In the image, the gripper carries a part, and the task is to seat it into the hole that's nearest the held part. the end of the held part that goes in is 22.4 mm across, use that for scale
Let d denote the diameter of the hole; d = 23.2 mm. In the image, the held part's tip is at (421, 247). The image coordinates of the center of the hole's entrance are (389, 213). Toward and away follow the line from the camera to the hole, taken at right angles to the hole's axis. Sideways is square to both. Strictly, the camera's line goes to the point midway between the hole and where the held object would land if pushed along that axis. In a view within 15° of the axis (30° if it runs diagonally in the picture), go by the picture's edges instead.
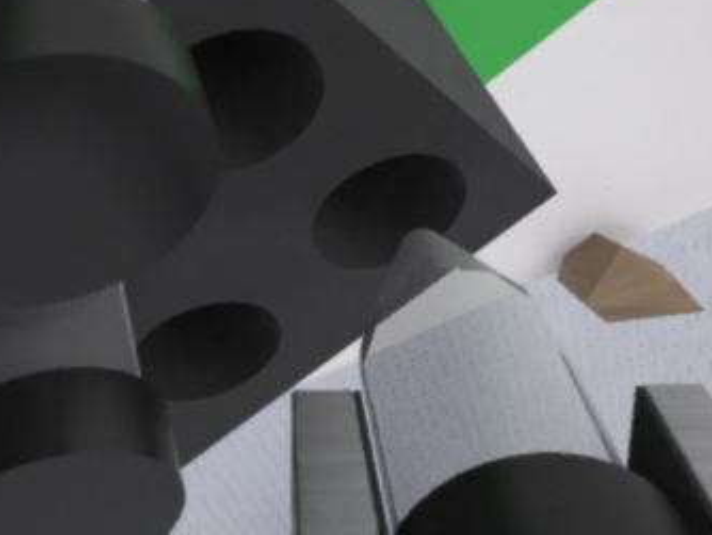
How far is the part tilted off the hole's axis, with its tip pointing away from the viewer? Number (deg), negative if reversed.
22
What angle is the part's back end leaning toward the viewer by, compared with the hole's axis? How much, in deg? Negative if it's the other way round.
22
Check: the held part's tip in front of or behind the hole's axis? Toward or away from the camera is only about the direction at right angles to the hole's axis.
In front
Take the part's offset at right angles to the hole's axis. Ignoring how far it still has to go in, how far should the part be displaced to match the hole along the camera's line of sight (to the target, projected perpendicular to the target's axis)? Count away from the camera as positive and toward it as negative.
+1.8 mm
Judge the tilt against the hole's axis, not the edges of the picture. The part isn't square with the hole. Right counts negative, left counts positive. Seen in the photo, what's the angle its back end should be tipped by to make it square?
-5°
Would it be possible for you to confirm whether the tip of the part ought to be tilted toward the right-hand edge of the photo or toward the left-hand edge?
It ought to be tilted toward the left-hand edge.
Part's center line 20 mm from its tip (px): (458, 355)
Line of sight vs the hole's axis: 56°
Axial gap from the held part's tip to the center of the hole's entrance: 7.8 mm
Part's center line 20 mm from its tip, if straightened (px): (493, 389)
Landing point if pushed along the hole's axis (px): (397, 201)
